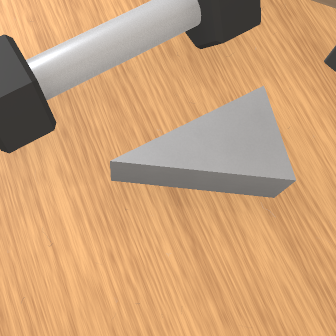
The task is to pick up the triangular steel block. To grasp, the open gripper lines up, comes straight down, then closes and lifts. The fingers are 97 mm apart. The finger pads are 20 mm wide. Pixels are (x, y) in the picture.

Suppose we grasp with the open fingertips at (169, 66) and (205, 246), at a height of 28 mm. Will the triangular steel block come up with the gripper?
Yes.
